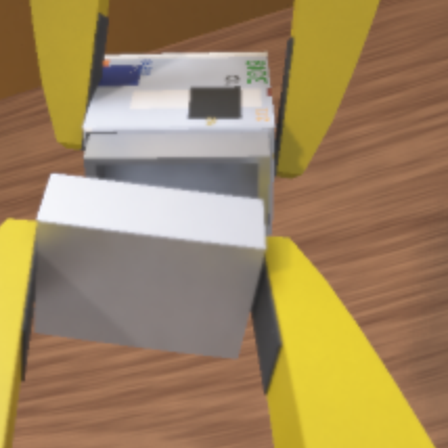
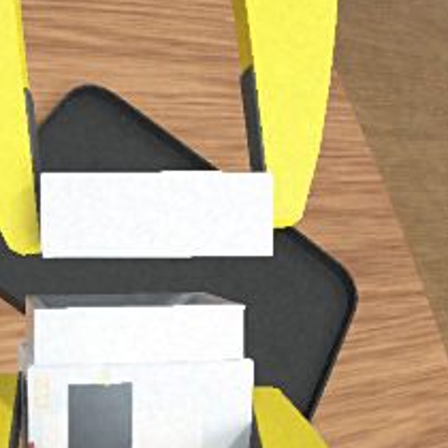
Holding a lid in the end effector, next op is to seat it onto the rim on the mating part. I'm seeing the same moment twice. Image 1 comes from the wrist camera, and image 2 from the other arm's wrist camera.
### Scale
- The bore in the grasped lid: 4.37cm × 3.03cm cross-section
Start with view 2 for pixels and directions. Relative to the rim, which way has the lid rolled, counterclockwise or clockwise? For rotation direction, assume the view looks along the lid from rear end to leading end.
clockwise
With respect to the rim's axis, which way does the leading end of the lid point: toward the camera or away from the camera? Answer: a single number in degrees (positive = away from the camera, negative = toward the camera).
-2
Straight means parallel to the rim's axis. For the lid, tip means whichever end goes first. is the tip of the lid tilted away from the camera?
no
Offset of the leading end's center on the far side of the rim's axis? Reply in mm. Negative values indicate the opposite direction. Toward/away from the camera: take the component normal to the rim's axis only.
+4.2
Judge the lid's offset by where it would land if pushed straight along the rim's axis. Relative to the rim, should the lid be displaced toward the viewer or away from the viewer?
Toward the viewer
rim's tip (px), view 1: (178, 210)
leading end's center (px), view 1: (149, 244)
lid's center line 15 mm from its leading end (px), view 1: (143, 288)
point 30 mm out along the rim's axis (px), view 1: (170, 293)
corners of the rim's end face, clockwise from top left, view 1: (83, 158), (270, 156), (267, 258), (95, 258)
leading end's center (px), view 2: (153, 255)
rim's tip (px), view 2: (128, 300)
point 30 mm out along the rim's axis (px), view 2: (127, 161)
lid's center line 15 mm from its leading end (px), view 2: (152, 188)
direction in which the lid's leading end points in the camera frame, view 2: [0.01, 1.00, 0.04]
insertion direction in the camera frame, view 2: [0.00, 1.00, 0.07]
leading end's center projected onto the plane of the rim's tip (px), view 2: (153, 298)
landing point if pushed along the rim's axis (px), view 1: (153, 220)
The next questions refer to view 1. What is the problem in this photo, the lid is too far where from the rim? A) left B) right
A
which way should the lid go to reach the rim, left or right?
right
